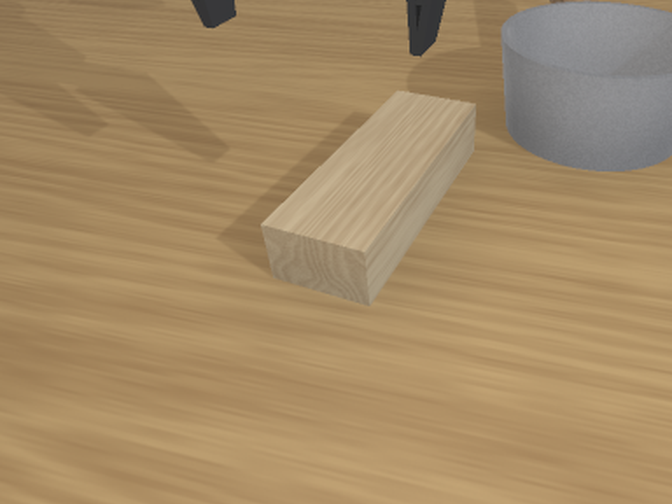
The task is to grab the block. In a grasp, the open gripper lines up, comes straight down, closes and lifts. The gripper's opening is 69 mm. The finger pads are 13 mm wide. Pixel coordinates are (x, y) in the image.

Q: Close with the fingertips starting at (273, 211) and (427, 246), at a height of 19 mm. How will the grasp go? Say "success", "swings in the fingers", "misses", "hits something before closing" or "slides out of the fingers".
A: success
